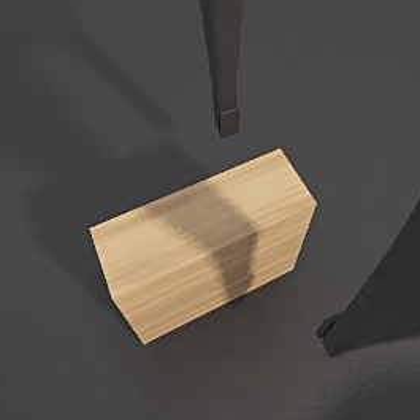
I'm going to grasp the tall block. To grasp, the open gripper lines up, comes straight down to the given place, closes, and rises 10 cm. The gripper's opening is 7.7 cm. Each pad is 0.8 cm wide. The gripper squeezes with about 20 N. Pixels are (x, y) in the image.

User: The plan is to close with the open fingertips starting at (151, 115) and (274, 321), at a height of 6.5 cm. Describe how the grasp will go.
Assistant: The fingers miss it, and close on air.
